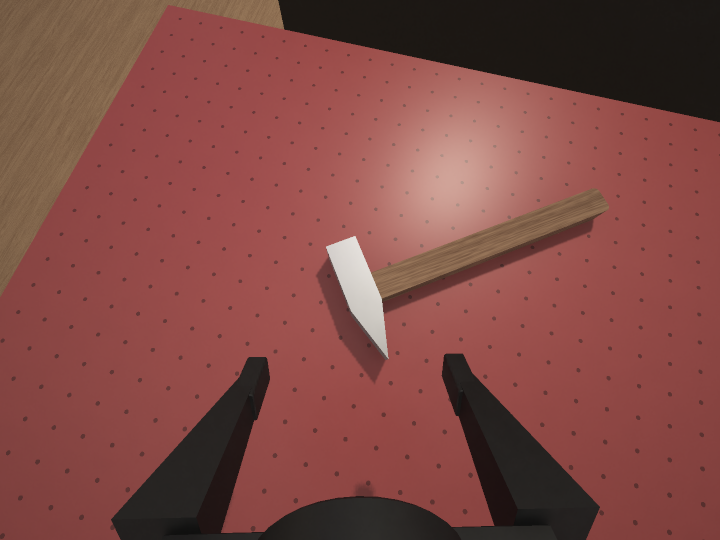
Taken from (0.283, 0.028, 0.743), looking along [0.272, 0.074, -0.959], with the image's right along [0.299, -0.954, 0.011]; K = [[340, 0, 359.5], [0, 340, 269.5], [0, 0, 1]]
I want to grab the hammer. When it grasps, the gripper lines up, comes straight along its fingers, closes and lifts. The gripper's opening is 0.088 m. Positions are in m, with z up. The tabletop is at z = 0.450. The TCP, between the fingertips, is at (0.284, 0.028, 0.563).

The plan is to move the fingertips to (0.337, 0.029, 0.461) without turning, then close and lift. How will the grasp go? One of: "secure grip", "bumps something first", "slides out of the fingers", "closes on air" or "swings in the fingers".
secure grip

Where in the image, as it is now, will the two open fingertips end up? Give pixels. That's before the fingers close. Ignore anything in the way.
(321, 306) and (426, 304)

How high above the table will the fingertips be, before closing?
0.011 m

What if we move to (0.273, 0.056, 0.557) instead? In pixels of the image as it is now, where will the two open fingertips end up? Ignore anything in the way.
(214, 372) and (383, 369)

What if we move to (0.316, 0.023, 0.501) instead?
(314, 326) and (439, 324)

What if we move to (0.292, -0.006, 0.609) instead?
(333, 374) and (566, 369)

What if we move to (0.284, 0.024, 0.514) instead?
(294, 370) and (430, 368)

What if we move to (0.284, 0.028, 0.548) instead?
(275, 368) and (435, 365)

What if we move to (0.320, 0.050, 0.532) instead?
(270, 300) and (410, 298)

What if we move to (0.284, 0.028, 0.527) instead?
(283, 368) and (427, 366)

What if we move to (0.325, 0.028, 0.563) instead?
(297, 292) and (460, 290)
